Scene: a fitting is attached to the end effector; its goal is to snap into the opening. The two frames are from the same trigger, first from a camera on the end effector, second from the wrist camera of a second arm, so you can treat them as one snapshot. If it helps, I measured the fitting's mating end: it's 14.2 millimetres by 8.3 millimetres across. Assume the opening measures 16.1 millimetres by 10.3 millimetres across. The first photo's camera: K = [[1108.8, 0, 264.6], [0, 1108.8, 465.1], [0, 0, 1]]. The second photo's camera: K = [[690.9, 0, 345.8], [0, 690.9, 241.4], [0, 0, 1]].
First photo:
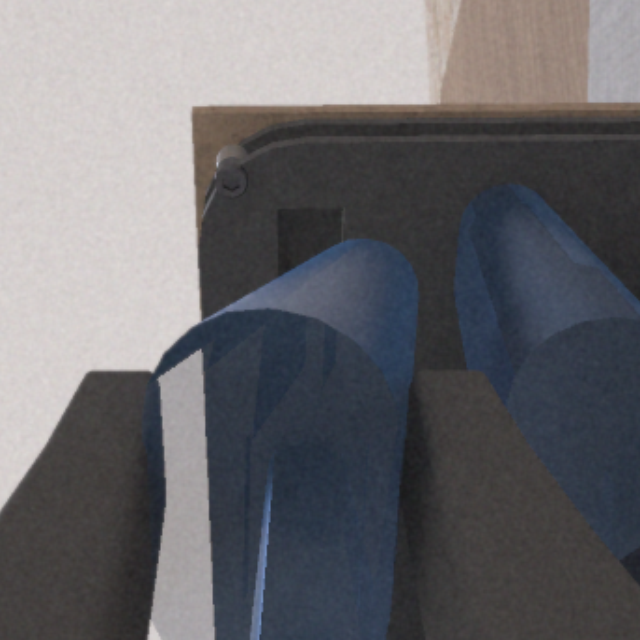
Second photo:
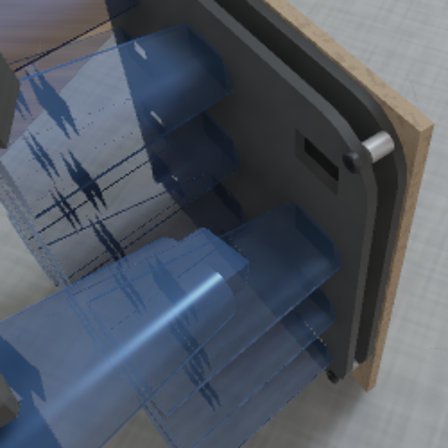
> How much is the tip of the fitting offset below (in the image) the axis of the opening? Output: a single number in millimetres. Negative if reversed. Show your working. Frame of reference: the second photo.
Tip at (225, 255), opening at (316, 162)
Gap along the axis ≈ 29.4 mm
Pushed straight in, it lands at (327, 191)
Its miss has a component of 31.2 px toward the bottom of the picture
Scale that way ≈ 4.23 px/mm
Offset = 31.2 / 4.23 = 7.4 mm
=> 7.4
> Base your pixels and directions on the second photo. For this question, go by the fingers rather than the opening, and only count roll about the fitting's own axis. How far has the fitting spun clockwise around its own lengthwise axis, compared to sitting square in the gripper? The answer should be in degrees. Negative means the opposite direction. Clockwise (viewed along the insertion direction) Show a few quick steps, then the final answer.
Across its tip, its midline runs from (204, 239) to (247, 272)
Square in the fingers, that would run from (203, 239) to (247, 272)
So it's rolled about 1° clockwise
=> 1
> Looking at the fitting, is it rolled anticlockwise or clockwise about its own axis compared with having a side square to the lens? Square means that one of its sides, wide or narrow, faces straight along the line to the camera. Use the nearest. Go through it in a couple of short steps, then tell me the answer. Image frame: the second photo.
Across its tip, its midline runs from (204, 239) to (247, 272)
Square to the camera, that would run from (207, 231) to (243, 279)
So it's rolled about 29° anticlockwise
=> Anticlockwise
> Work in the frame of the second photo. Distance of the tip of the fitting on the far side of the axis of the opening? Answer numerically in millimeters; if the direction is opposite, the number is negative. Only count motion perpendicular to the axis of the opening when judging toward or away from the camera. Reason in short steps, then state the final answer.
The second photo: tip at (225, 255), opening at (316, 162)
The first photo: tip at (369, 313), opening at (310, 257)
Let g be the gap along the axis, d the offset away from the second photo's camera, and s the offset downward in the second photo
s ≈ 7.4 mm
In the second photo it looks 28.0 mm out along the axis: 0.91 g + 0.42 d - 0.01 s = 28.0
In the first photo it looks 7.3 mm across the axis (right is positive): 0.79 d + 0.61 s = 7.3
Solving: g = 29.2 mm, d = 3.5 mm
=> 3.5
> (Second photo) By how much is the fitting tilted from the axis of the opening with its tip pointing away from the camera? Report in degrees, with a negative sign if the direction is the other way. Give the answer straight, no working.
16
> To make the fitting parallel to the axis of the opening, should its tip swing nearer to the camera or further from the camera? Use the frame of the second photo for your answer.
Nearer
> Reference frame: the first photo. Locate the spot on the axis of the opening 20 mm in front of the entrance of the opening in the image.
(314, 313)
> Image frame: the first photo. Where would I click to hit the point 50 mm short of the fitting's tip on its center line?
(303, 447)
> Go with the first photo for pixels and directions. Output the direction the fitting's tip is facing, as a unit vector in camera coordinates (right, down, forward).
[0.21, -0.37, 0.90]
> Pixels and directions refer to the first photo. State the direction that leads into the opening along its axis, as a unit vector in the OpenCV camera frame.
[0.00, -0.55, 0.83]
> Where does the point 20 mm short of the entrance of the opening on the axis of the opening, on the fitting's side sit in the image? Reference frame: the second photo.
(246, 204)
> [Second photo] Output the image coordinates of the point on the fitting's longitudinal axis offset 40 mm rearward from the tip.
(75, 365)
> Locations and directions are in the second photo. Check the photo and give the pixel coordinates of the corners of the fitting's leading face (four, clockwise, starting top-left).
(204, 227), (249, 261), (246, 283), (203, 250)
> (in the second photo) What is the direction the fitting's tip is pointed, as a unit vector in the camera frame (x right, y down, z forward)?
[0.59, -0.50, 0.63]
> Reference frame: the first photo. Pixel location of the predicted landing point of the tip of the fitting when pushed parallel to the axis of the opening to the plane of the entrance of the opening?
(354, 230)
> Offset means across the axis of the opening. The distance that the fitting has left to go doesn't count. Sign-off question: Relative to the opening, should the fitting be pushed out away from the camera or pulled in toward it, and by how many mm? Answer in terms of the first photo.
Out away from the camera, 3.3 mm
